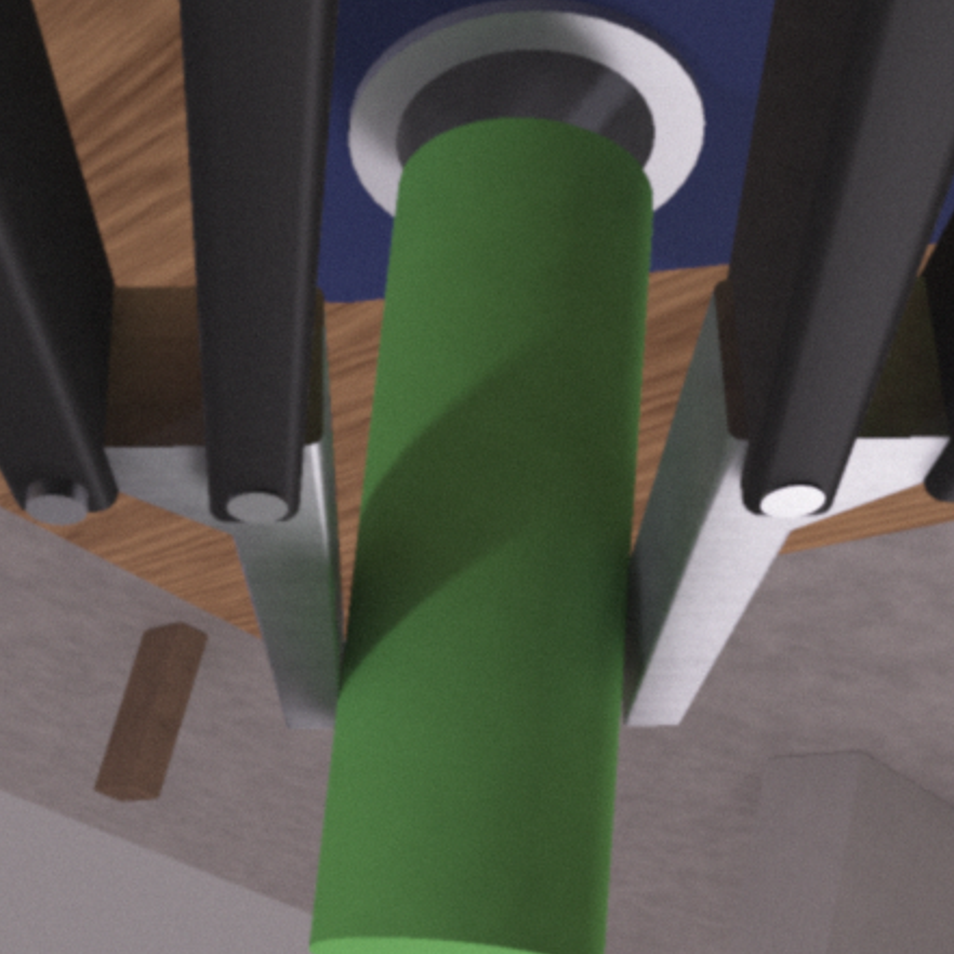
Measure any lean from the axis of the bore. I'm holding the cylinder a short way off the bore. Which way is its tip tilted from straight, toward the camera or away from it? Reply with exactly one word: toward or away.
toward

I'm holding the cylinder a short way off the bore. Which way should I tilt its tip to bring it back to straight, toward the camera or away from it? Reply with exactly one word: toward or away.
away

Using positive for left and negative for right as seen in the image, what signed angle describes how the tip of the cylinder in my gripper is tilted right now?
-5°

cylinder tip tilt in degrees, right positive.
5

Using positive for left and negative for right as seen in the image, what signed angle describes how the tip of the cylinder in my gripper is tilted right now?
-5°
